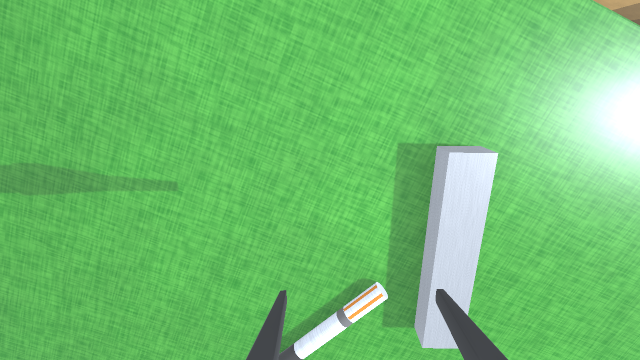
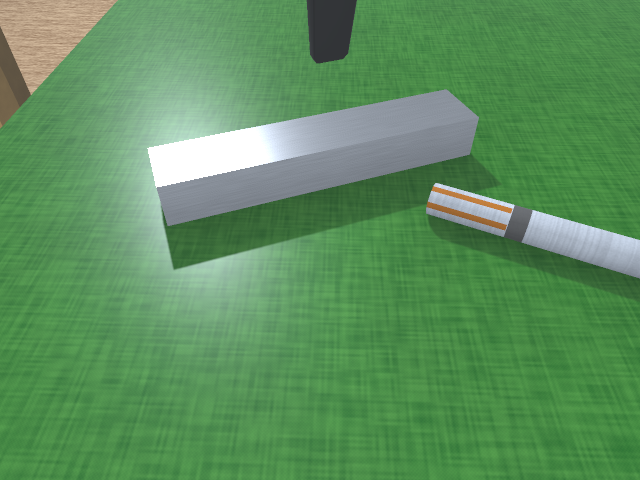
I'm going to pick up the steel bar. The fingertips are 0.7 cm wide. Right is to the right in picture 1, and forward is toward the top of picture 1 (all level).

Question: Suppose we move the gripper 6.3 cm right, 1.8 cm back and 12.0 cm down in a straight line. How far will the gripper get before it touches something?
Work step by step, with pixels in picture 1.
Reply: Path of the gripper's tip: (361, 295) to (418, 217)
Height above the table: 12.3 cm to 0.3 cm
After 11.3 cm, a finger hits the steel bar at (459, 222).
Answer: About 11.3 cm
